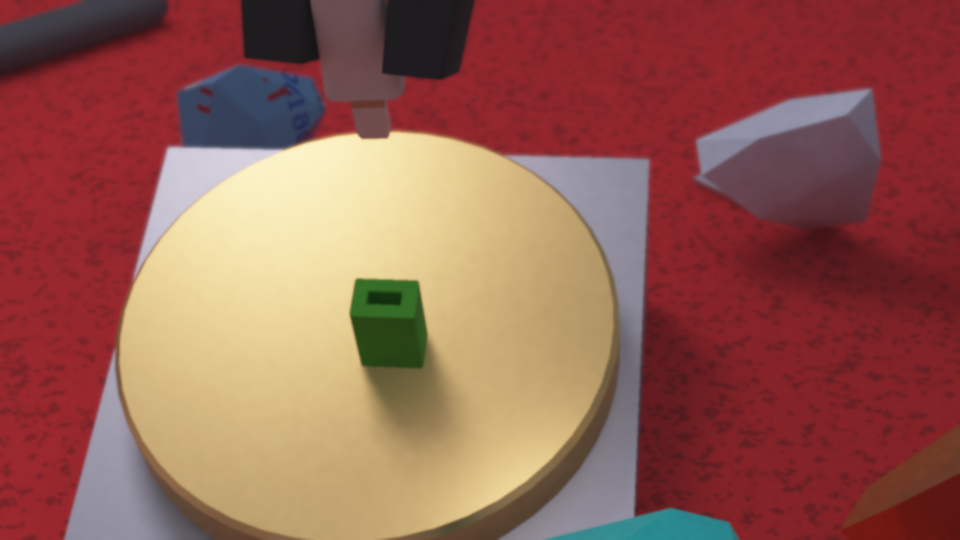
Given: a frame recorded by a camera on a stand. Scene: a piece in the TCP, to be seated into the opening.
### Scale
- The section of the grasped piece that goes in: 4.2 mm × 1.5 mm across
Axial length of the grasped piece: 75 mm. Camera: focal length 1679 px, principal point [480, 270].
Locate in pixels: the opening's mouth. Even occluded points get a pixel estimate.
[384, 297]
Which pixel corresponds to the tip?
[375, 136]
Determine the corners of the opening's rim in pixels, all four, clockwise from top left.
[368, 291], [402, 292], [400, 304], [366, 303]
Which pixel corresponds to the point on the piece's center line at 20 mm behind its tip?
[351, 17]
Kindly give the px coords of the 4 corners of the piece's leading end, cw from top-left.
[362, 133], [388, 132], [387, 138], [362, 139]
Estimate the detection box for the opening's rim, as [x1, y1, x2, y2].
[366, 291, 402, 304]
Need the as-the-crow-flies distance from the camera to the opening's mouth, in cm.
23.2 cm
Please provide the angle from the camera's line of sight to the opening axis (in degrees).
36°
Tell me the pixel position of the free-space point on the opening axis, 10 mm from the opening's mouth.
[375, 254]
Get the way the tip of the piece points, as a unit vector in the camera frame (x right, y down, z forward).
[0.09, 0.65, 0.76]
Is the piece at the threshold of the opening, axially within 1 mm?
No
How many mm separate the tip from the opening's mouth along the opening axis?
25.7 mm
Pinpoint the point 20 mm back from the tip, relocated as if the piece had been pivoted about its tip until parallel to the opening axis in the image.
[354, 24]
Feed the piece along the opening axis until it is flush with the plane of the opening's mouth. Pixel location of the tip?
[397, 256]
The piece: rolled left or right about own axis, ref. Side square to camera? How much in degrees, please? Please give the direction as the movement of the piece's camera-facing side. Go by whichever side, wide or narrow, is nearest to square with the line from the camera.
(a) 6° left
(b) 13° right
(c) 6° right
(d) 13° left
d
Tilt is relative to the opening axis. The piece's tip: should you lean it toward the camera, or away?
away
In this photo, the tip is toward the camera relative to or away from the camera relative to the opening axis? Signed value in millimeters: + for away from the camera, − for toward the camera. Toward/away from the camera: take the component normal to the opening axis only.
6.7
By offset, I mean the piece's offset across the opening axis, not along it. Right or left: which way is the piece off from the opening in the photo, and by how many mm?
Right, 2.9 mm
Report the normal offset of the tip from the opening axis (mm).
7.3 mm
